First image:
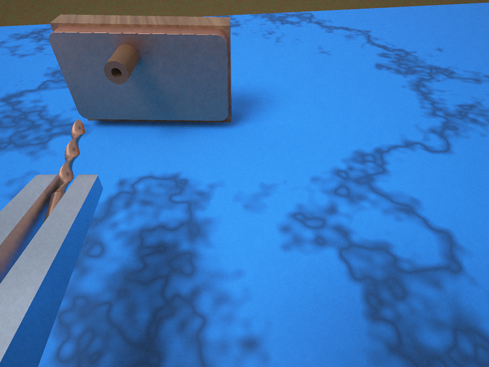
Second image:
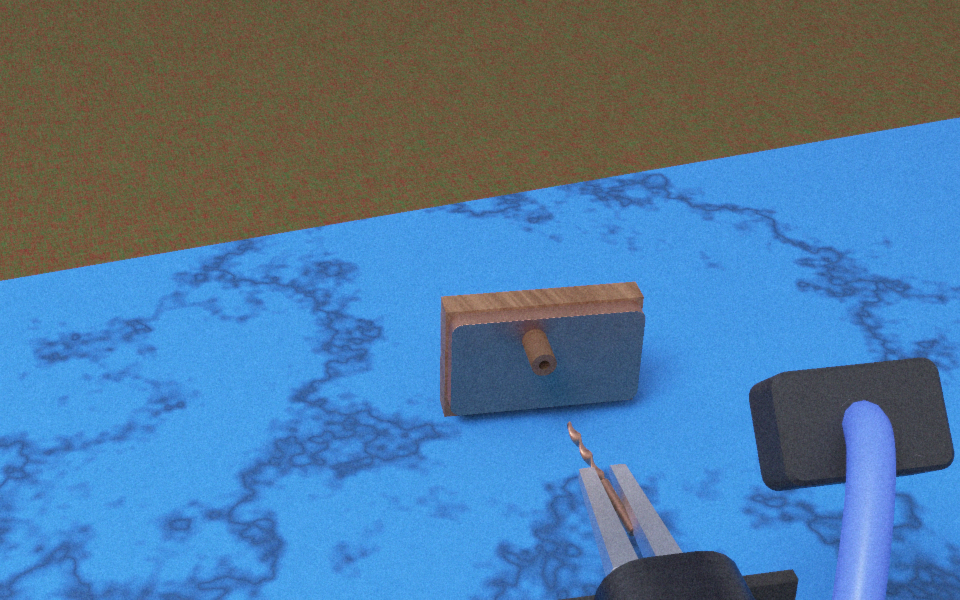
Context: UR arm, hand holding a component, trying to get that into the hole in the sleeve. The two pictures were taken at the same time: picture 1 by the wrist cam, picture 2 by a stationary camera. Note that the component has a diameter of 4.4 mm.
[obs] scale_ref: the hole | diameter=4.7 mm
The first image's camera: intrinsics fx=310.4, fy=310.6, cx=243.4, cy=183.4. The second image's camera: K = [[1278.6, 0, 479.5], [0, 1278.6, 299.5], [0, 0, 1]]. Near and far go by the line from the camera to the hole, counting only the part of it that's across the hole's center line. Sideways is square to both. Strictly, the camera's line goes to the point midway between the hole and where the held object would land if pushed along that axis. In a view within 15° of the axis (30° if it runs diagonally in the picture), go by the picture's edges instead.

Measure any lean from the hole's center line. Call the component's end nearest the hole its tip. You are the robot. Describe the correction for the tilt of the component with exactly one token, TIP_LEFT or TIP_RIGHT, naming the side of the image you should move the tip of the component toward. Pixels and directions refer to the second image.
TIP_RIGHT
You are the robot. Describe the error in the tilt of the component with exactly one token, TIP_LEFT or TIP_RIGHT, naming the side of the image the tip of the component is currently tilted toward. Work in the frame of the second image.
TIP_LEFT
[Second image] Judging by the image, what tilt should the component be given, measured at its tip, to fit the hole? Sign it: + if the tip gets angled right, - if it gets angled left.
7.1°
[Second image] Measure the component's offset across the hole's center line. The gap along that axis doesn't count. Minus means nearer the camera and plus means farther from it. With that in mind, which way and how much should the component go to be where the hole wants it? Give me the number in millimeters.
+1 mm
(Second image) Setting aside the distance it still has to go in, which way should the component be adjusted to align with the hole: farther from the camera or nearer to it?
Farther
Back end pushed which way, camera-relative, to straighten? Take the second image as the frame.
Toward the camera.
